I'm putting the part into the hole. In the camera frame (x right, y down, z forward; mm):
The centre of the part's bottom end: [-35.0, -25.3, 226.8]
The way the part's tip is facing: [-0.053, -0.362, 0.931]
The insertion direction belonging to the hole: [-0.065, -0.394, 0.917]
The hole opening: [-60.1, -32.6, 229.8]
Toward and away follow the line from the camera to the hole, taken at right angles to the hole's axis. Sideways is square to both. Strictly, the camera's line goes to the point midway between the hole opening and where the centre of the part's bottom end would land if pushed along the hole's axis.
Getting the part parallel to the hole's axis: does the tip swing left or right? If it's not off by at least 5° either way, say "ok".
ok
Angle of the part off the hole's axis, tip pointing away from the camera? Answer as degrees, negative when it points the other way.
1
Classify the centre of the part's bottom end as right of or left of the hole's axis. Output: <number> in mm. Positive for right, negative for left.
24
